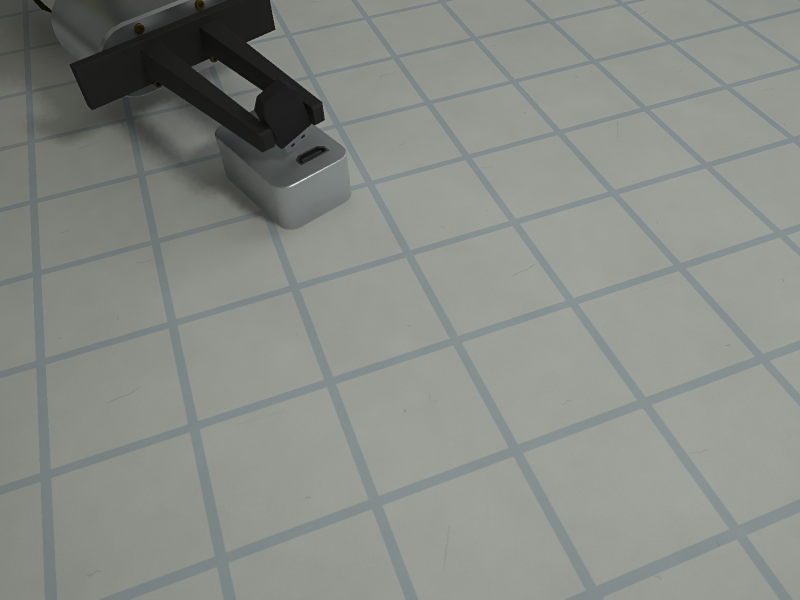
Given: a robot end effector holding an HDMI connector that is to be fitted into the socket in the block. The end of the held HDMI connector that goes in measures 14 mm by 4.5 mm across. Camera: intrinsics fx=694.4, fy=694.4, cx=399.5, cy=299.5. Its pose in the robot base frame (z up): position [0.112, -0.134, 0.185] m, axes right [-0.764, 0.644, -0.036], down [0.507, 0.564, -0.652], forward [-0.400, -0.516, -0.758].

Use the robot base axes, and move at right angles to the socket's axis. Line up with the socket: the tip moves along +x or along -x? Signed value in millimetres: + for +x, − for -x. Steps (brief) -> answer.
Move right ≈ 5.3 mm, along [-0.87, 0.49, 0.00]
Move farther from the camera ≈ 0.0 mm, along [-0.49, -0.87, 0.00]
x: 5.3 × -0.87 + 0.0 × -0.49 = -4.6 mm
Answer: -4.6
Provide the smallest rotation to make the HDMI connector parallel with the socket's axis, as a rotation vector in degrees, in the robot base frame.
[8, -17, 0]
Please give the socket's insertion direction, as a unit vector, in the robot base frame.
[0.00, 0.00, -1.00]
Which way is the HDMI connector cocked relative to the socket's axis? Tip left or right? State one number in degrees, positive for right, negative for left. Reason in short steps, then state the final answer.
Tip at (297, 143)
30 mm back along its center line: (276, 101)
If it were straight, that would be at (287, 86)
The difference has a component of 13.4 px left
At about 2.35 px/mm, that's 13.4 / 2.35 = 5.7 mm
Its top leans asin(5.7 / 30) = 11° that way, so its tip points right
Answer: 11
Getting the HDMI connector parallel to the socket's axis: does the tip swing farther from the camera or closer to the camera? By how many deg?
15° closer
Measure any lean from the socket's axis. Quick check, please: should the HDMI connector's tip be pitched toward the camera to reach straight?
Yes
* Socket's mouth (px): (311, 154)
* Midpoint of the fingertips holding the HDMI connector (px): (294, 128)
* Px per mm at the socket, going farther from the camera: 1.3
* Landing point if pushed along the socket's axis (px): (300, 156)
